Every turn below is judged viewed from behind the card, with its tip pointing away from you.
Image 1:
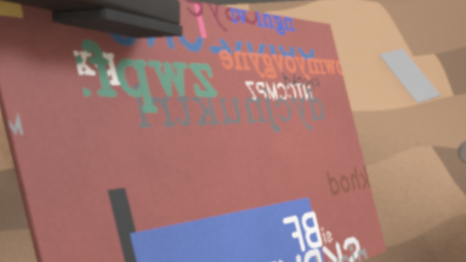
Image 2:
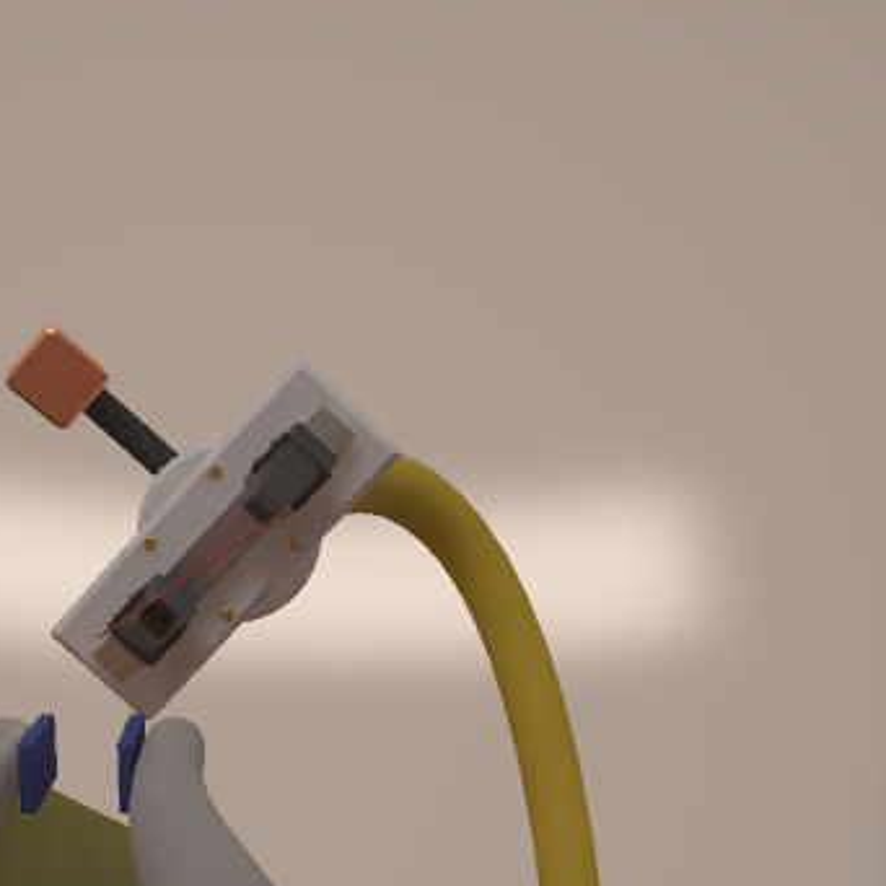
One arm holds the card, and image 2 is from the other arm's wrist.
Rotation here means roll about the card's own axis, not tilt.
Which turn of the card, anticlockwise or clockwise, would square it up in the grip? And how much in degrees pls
clockwise, 13.4°
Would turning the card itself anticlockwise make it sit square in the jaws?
no
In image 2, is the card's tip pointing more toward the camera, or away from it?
toward
